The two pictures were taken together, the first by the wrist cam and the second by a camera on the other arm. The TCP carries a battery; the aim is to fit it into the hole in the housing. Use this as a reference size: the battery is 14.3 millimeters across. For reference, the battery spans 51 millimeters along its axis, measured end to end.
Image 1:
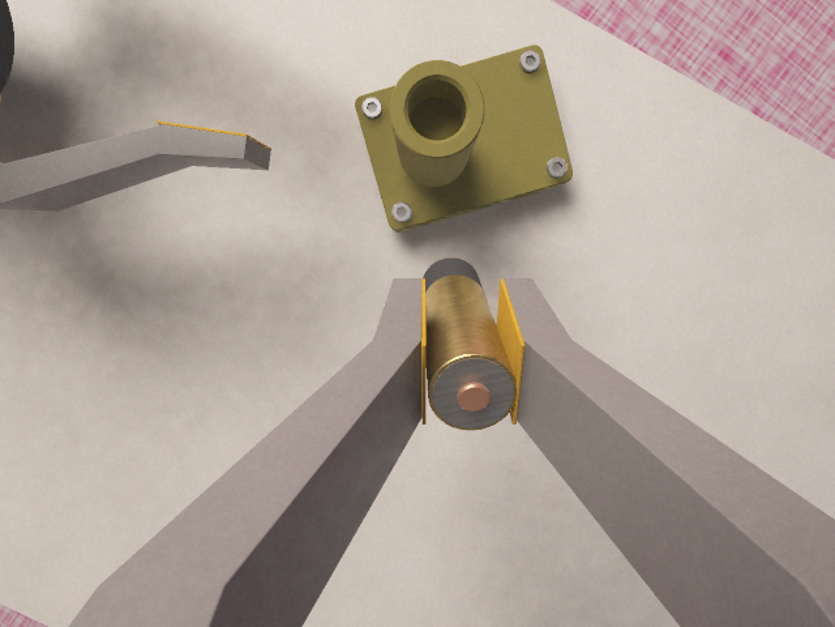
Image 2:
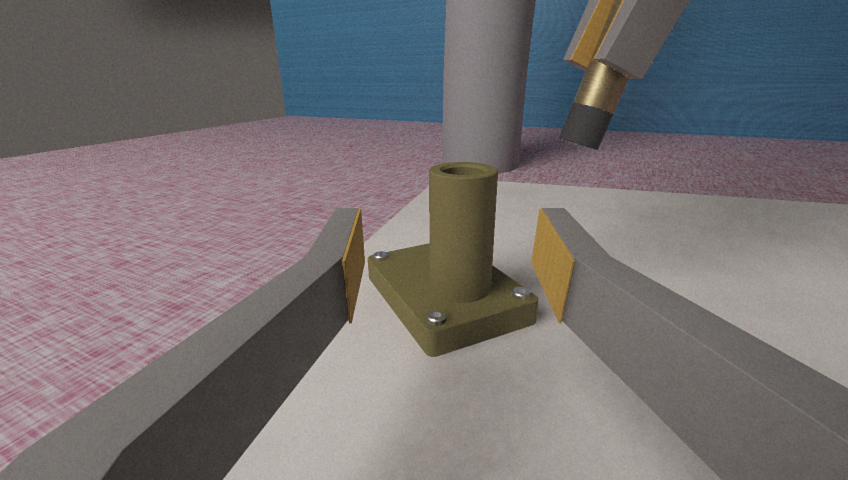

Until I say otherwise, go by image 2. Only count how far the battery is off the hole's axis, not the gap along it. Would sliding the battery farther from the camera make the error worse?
Yes
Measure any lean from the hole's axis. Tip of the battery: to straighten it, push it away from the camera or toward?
Away
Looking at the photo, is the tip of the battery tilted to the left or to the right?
To the left.
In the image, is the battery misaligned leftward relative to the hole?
No
